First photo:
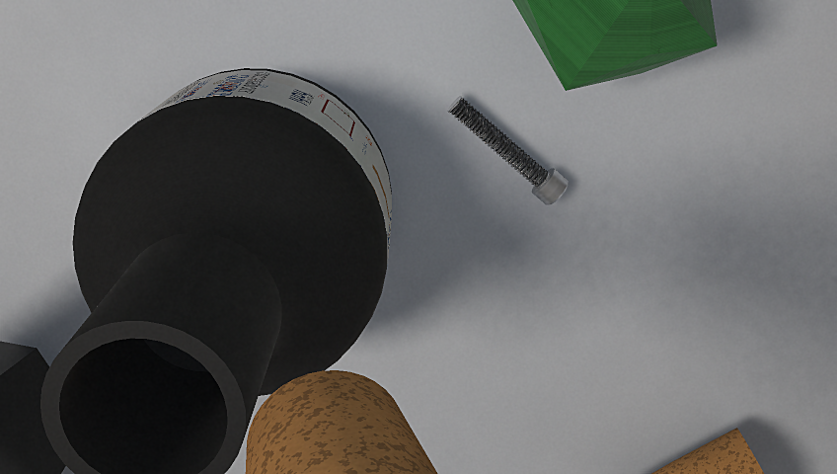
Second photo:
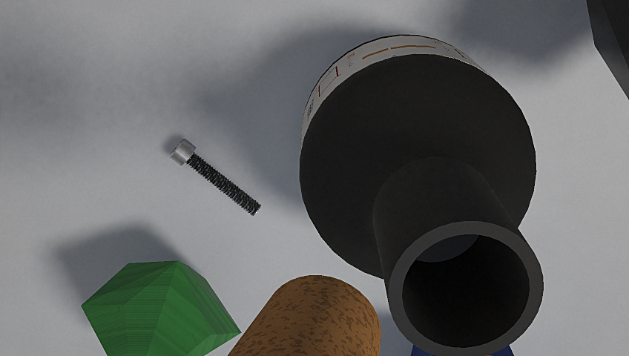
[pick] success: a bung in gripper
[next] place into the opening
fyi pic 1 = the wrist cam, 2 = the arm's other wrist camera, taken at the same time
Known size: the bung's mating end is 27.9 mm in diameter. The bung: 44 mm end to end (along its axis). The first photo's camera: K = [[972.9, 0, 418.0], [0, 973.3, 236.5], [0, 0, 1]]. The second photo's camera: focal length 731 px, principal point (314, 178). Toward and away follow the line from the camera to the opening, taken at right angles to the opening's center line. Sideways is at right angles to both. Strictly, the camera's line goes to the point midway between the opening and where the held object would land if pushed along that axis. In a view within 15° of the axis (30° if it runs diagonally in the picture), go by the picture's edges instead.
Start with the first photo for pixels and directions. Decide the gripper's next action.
Tilt the bung's tail end 11° left and 5° away from the camera, pivoting on its leading end. Move the bung 29.2 mm left and 13.1 mm away from the camera. Then slide it straight in.
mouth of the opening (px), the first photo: (143, 414)
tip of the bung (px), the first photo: (327, 442)
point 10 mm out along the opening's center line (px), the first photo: (126, 446)
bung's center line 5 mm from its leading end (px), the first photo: (331, 459)
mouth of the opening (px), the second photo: (465, 292)
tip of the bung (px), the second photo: (321, 329)
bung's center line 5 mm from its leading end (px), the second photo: (316, 342)
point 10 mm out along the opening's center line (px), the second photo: (475, 315)
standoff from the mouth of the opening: 12.2 mm
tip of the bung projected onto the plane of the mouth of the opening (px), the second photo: (321, 300)
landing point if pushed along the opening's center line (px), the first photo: (333, 404)
